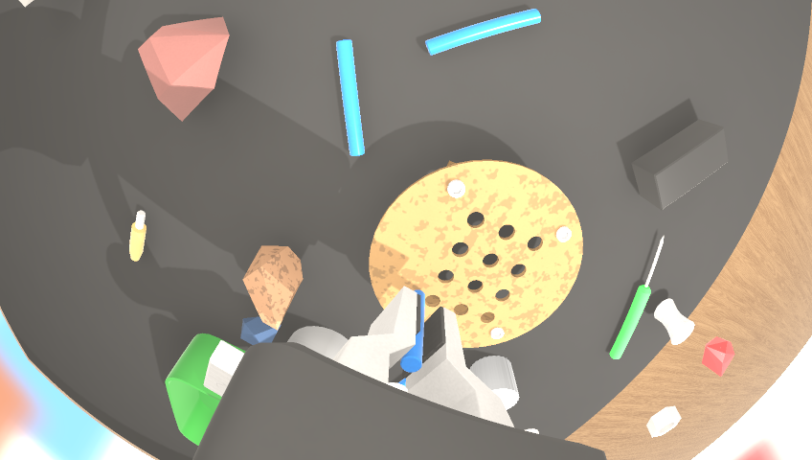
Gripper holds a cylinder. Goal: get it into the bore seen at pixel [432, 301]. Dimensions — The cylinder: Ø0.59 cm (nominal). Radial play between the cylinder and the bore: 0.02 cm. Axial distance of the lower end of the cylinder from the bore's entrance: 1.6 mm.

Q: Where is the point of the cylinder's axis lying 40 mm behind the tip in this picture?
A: (412, 355)

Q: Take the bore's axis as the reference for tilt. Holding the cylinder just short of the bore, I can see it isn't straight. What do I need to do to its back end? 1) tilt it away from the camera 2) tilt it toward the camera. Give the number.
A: 1

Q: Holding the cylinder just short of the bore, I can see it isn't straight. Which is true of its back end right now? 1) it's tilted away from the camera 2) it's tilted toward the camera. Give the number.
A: 2

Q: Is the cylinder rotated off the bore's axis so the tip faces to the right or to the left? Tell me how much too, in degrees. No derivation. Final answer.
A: right, 1.5 degrees

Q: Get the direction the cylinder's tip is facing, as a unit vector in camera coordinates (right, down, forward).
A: [0.07, -0.24, 0.97]

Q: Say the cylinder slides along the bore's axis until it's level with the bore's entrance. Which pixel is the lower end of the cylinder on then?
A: (417, 293)

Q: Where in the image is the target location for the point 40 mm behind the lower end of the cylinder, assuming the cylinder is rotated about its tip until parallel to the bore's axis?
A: (416, 377)

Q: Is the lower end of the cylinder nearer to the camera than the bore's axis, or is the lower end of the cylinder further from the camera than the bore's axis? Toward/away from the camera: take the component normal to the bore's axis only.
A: nearer

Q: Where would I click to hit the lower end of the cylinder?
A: (417, 296)

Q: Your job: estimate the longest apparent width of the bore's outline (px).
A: 16 px

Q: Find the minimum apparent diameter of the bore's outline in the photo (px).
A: 12 px
